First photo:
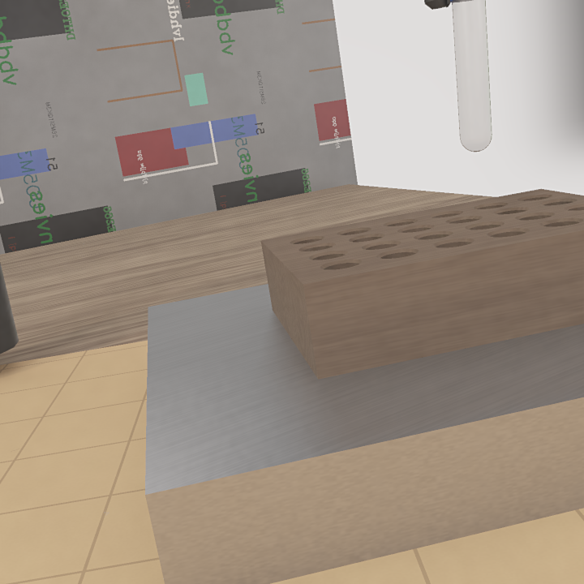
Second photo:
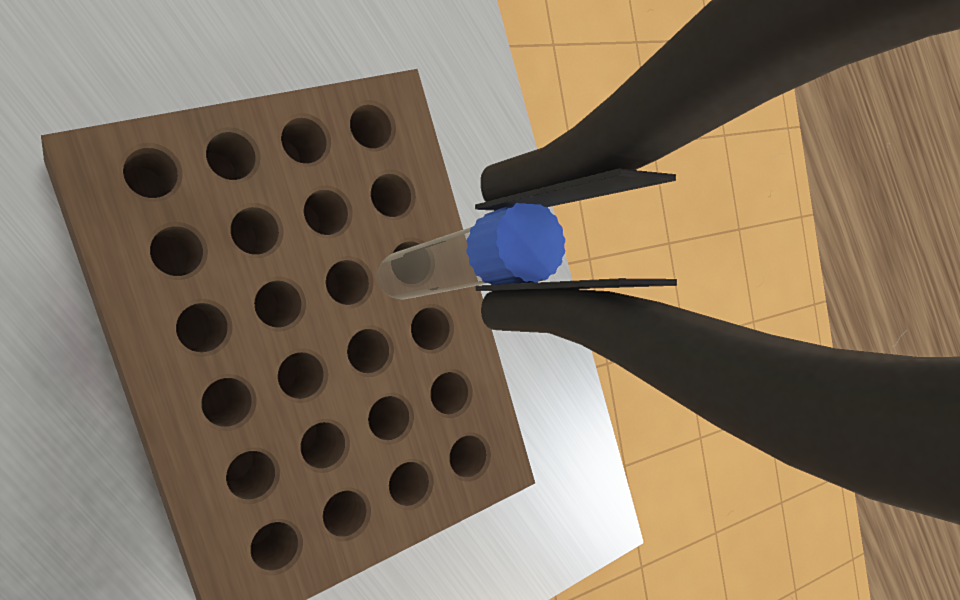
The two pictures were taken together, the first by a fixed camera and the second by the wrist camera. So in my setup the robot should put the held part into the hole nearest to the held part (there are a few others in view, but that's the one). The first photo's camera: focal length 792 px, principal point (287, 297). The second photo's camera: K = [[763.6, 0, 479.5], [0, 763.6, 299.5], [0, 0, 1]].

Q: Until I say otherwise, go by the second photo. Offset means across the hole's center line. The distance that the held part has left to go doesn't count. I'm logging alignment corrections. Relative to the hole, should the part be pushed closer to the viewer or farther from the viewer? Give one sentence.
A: It should be pushed closer to the viewer.
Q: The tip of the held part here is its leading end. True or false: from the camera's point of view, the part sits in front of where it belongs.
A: False
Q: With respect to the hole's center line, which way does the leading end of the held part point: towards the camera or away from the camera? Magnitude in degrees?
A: 1° towards
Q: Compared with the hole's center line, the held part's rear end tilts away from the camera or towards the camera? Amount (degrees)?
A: 1° away
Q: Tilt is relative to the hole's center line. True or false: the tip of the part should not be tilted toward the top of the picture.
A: False
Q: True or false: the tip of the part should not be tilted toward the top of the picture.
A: False
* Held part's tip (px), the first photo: (476, 151)
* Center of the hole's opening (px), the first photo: (484, 225)
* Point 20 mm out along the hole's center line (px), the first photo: (478, 164)
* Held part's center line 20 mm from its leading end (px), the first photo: (473, 87)
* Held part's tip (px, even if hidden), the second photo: (392, 277)
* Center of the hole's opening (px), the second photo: (348, 282)
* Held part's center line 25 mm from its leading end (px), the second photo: (443, 264)
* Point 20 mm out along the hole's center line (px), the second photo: (378, 277)
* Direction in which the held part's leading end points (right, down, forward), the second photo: [-0.48, 0.07, 0.87]
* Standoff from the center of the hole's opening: 24 mm
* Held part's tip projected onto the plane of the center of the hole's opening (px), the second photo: (355, 283)
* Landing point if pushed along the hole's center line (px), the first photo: (484, 226)
